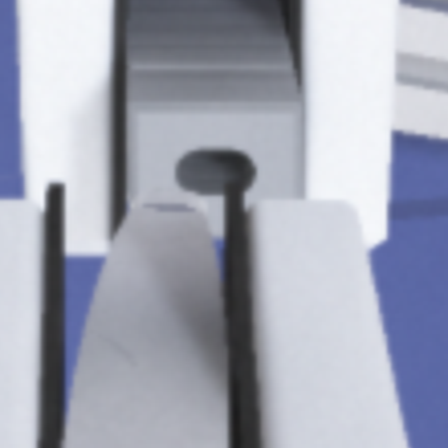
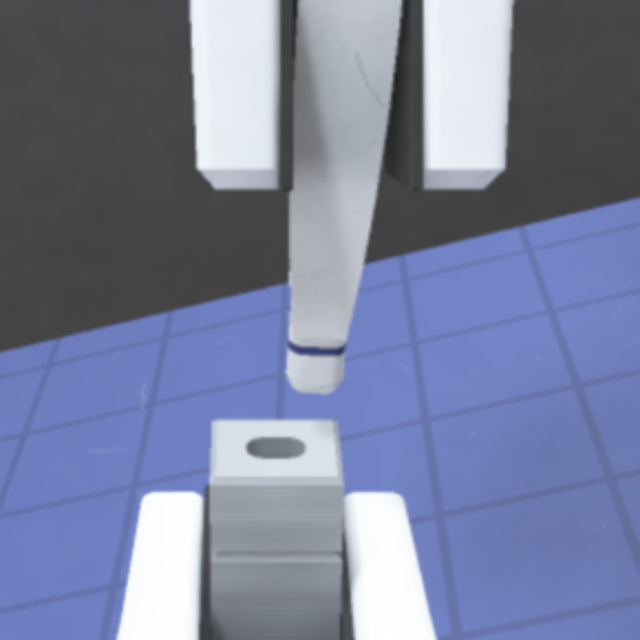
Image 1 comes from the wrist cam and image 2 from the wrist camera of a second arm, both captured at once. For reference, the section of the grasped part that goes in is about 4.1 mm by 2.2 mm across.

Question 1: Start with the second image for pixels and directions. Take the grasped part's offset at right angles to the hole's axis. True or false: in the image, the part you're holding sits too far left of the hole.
False
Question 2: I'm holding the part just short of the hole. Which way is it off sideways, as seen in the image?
Right.
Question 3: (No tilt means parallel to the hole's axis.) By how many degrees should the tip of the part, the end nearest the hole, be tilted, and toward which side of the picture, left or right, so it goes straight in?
3.1° to the right
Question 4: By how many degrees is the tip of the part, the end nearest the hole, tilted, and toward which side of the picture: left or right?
3.1° to the left
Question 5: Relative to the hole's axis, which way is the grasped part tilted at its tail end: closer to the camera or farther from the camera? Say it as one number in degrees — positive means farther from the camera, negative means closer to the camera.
-1.0
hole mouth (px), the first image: [215, 172]
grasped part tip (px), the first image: [169, 205]
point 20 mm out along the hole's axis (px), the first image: [234, 325]
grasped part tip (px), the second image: [313, 386]
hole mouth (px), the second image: [275, 447]
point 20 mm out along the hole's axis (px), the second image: [277, 203]
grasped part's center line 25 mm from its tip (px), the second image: [340, 67]
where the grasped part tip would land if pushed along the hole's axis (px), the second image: [312, 449]
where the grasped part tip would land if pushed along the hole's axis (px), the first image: [166, 168]
